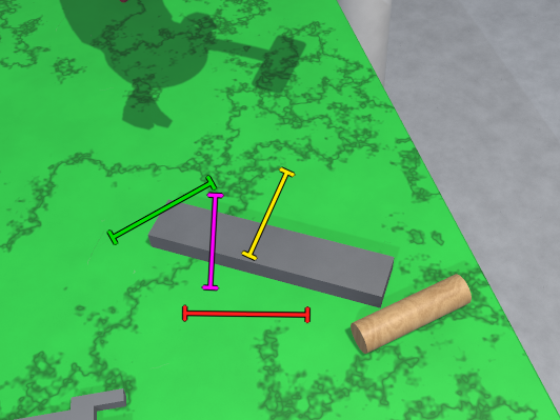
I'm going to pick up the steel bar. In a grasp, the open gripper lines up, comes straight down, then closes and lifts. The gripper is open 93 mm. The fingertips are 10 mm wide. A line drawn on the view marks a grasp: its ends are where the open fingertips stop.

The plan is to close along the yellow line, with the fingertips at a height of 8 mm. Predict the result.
A finger hits the steel bar on the way in.
